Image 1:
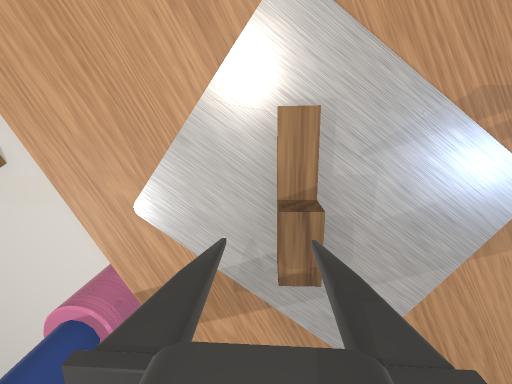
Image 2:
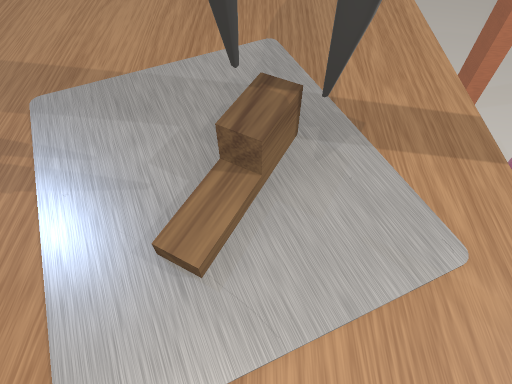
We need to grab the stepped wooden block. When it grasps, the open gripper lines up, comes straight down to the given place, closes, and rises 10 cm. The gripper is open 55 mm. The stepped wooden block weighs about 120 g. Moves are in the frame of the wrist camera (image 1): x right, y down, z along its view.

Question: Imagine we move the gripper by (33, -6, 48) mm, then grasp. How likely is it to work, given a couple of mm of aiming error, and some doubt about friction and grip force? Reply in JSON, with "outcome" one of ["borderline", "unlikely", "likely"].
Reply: {"outcome": "borderline"}

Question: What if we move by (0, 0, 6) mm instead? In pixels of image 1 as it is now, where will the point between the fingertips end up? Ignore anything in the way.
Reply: (268, 239)

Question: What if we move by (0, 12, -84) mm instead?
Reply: (282, 337)
